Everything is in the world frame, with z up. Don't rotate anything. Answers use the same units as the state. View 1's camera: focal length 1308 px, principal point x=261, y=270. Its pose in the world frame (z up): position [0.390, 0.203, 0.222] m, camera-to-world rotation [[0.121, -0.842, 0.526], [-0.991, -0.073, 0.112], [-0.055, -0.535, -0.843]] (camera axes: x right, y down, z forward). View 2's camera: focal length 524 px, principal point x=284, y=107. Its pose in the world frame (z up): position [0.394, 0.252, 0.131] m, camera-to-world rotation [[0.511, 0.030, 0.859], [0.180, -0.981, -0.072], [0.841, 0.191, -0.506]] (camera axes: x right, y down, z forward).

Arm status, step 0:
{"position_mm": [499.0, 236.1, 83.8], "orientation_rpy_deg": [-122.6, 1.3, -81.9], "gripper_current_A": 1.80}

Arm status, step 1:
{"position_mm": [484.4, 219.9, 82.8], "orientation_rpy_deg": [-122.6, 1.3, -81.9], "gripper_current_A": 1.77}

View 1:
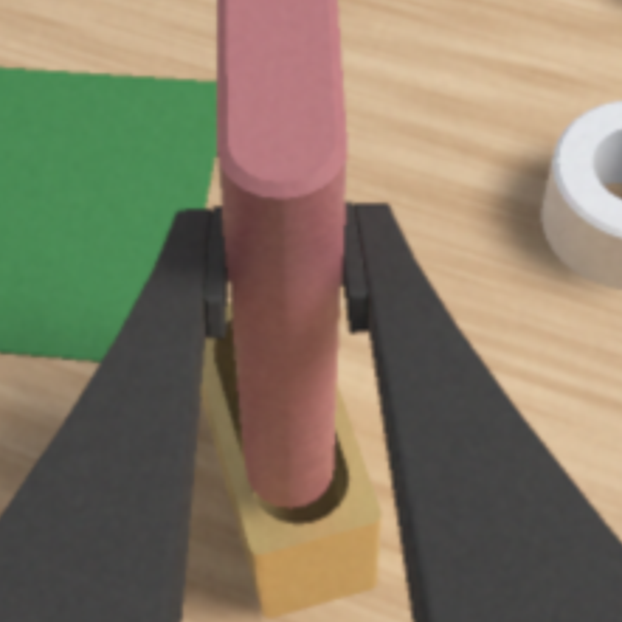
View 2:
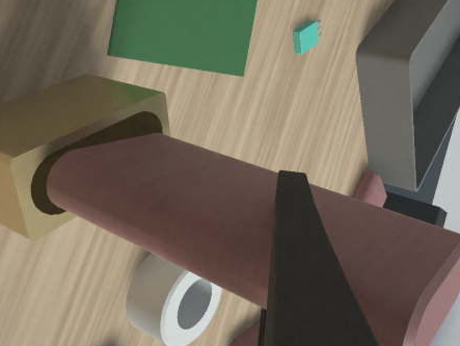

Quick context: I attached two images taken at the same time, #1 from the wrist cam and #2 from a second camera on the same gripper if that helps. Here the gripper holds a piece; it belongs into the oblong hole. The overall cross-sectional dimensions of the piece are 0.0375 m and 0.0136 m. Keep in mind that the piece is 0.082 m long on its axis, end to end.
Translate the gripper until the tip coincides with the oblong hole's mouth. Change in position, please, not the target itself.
[-1.1, 1.3, -1.9]

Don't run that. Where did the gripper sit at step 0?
[499.0, 236.1, 83.8]

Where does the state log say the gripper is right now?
[484.4, 219.9, 82.8]
